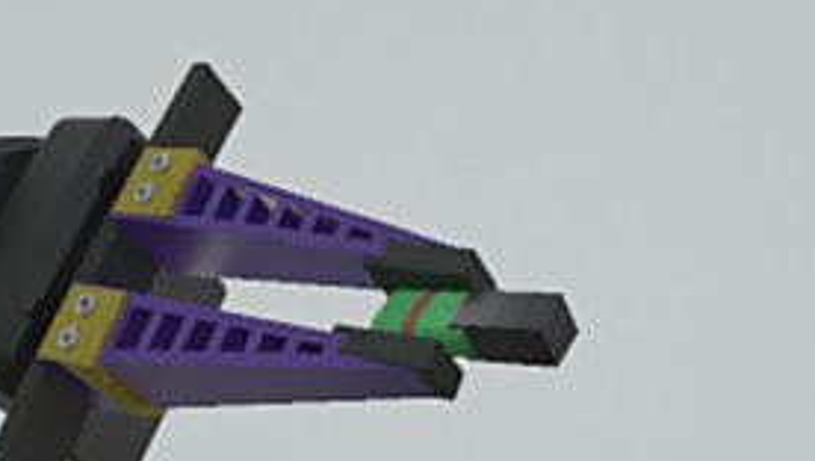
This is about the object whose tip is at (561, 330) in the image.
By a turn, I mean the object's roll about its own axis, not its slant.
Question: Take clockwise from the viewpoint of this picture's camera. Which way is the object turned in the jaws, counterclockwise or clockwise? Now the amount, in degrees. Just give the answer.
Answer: 16 degrees clockwise
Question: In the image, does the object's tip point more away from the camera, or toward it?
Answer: toward
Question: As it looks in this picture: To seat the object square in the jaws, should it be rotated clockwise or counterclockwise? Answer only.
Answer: counterclockwise
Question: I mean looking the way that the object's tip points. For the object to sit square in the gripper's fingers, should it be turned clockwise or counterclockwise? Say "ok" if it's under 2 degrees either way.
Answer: clockwise
